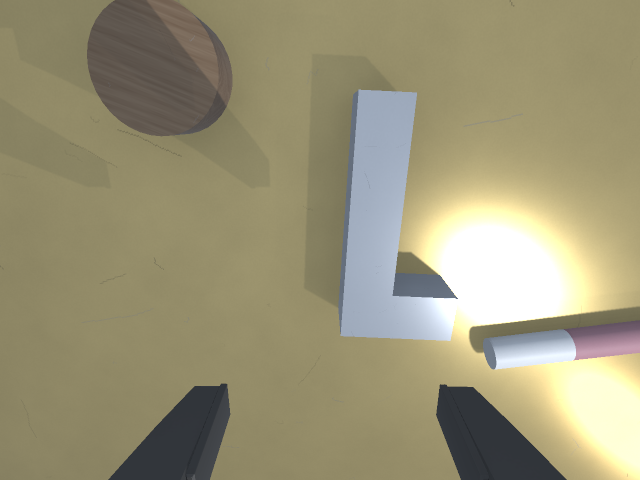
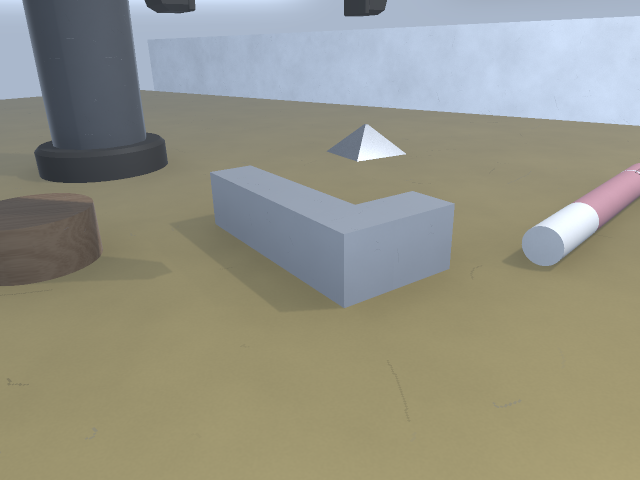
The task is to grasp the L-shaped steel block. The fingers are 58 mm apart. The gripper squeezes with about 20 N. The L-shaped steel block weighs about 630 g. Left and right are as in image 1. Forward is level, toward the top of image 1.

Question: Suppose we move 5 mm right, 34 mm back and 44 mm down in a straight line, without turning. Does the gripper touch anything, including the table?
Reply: No.
